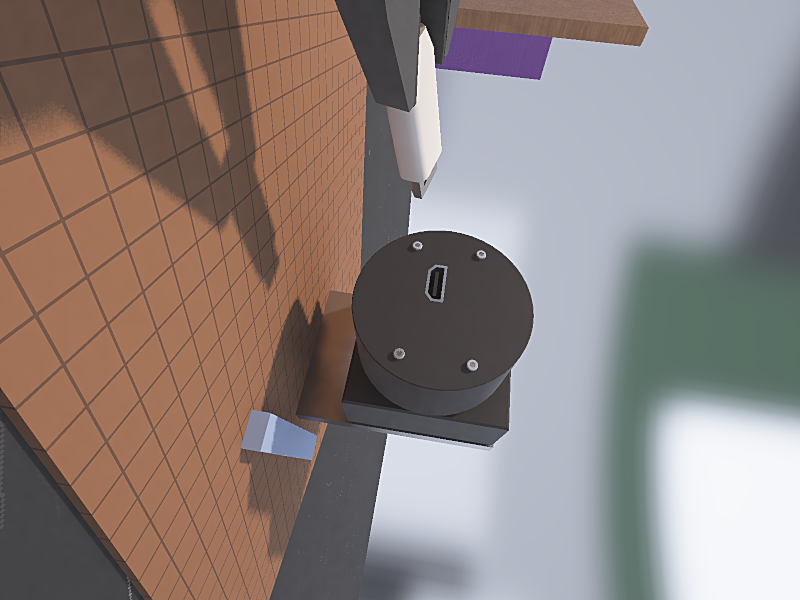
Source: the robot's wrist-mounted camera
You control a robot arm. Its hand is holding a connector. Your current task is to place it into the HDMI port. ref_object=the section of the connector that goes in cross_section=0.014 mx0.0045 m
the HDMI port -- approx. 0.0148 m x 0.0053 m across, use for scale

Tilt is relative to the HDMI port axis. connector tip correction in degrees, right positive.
-9
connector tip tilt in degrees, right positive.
9
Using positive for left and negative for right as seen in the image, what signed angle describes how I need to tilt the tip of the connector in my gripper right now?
9°
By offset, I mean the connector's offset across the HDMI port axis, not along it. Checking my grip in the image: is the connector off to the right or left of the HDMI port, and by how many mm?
Left, 9.3 mm
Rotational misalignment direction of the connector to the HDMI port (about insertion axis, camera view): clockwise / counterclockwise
clockwise
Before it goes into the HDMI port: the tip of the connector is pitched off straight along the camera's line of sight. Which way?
Away from the lens
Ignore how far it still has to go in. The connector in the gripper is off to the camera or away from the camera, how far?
Away from the camera, 16.2 mm.
